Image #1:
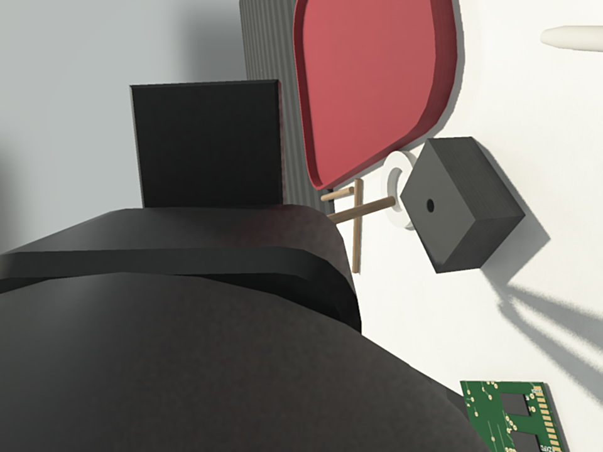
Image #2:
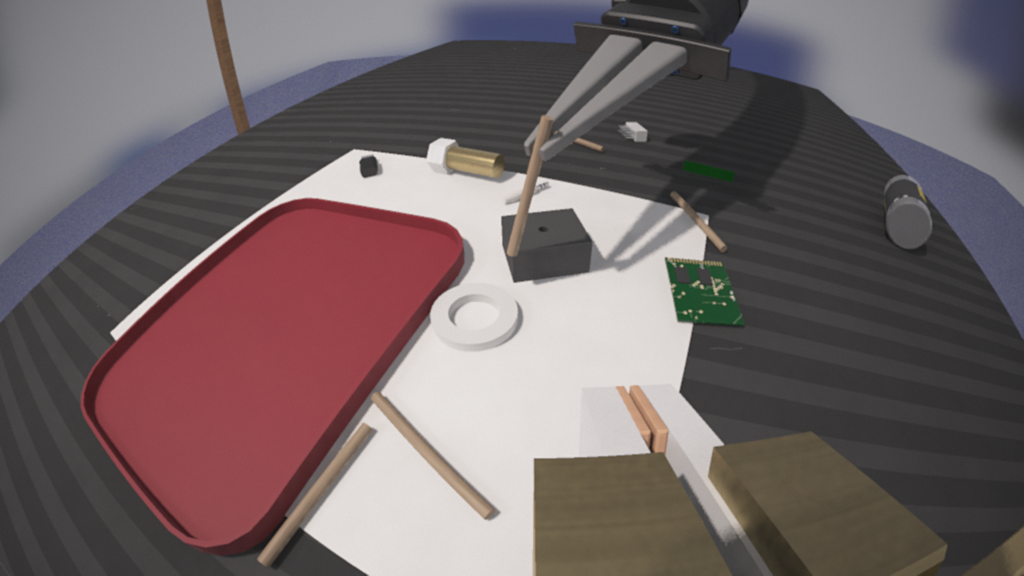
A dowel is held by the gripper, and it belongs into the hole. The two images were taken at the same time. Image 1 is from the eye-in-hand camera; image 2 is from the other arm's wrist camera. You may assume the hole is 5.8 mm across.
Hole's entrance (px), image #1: (430, 206)
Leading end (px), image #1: (392, 200)
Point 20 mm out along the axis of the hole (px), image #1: (386, 209)
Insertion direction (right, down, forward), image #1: [0.97, -0.08, 0.24]
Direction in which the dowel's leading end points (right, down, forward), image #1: [0.89, -0.27, 0.36]
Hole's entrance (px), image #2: (543, 228)
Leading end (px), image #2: (511, 253)
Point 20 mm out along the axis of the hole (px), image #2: (544, 197)
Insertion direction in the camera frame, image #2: [0.02, 0.76, 0.66]
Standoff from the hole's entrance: 1.9 mm
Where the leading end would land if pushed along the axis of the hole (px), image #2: (512, 256)
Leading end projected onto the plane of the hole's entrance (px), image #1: (396, 200)

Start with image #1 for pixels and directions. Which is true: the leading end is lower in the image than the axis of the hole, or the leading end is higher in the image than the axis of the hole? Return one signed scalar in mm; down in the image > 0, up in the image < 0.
-3.7

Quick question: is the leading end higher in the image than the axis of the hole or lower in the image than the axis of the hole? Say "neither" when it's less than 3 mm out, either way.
Higher

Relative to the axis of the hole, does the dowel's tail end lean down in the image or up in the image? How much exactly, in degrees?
Down, 11°

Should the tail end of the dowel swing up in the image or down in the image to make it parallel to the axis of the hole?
Up

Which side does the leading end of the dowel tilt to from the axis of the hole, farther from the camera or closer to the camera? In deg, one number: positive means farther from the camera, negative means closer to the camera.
8

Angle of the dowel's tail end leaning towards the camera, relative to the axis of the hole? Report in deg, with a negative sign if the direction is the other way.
8

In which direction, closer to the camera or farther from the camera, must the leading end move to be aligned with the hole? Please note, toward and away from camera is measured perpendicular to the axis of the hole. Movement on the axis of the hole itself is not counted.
Closer

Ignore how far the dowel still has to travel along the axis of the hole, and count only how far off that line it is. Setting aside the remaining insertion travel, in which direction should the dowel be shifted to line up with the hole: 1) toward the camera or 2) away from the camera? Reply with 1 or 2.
1
